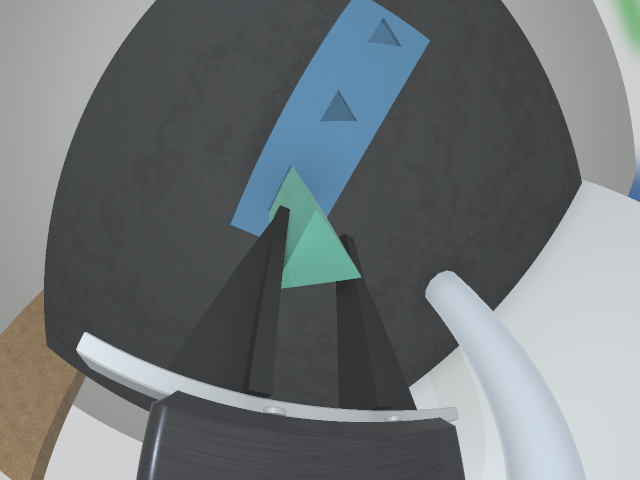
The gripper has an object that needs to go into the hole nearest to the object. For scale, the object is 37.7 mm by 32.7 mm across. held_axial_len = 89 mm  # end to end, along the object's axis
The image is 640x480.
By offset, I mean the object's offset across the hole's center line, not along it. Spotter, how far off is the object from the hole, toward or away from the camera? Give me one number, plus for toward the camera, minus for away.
+2.7 mm
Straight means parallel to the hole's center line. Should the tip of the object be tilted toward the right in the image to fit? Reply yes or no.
yes
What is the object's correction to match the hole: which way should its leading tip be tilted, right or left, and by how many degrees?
Right, 4 degrees
